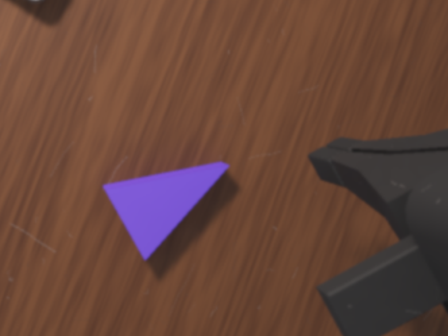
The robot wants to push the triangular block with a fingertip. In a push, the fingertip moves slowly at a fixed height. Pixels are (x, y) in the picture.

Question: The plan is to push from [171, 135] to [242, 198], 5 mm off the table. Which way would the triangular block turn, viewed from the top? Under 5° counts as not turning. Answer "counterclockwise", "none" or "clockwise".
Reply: clockwise
